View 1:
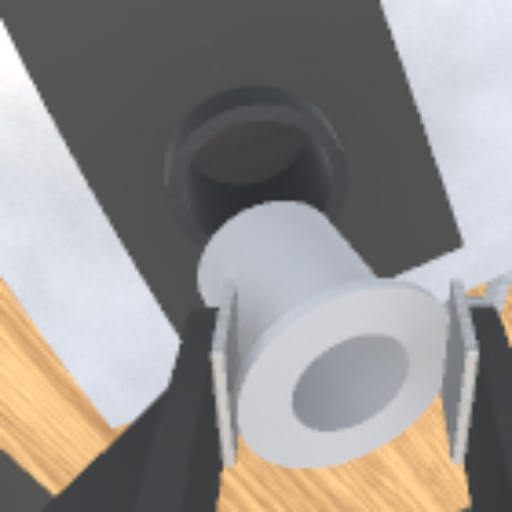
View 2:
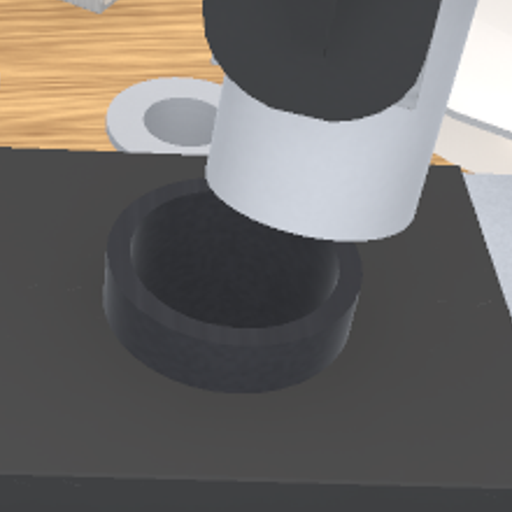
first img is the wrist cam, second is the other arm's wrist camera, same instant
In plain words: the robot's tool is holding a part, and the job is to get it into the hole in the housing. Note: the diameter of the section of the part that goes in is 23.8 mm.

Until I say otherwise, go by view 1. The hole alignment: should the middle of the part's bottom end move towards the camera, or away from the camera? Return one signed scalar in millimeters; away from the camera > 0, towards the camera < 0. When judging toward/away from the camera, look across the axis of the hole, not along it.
-7
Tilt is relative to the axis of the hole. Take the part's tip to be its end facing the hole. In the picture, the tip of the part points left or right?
left
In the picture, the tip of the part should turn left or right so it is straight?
right
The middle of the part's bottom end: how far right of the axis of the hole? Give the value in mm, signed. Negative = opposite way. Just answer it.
-2
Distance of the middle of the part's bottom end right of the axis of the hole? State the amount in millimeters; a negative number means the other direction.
-2
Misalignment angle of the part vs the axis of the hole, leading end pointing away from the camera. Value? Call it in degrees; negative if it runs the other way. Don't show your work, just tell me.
-3
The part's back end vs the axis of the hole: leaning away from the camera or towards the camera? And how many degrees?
3 degrees away
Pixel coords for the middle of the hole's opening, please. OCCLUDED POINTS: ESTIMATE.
[258, 187]
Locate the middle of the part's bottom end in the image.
[269, 265]
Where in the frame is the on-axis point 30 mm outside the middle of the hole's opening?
[288, 293]
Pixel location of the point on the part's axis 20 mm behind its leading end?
[320, 340]
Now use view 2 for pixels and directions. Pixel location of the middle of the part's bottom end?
[309, 189]
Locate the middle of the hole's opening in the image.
[234, 255]
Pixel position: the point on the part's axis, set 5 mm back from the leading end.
[319, 148]
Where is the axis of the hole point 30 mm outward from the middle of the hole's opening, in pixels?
[270, 38]
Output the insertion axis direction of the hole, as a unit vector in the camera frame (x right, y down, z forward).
[-0.06, 0.72, 0.69]
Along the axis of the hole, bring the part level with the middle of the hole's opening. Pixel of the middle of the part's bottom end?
[292, 272]
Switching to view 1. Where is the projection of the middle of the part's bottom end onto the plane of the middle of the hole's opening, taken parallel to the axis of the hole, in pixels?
[258, 223]
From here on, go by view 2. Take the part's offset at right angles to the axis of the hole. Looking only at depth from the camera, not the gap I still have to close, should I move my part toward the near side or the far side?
Toward the far side.
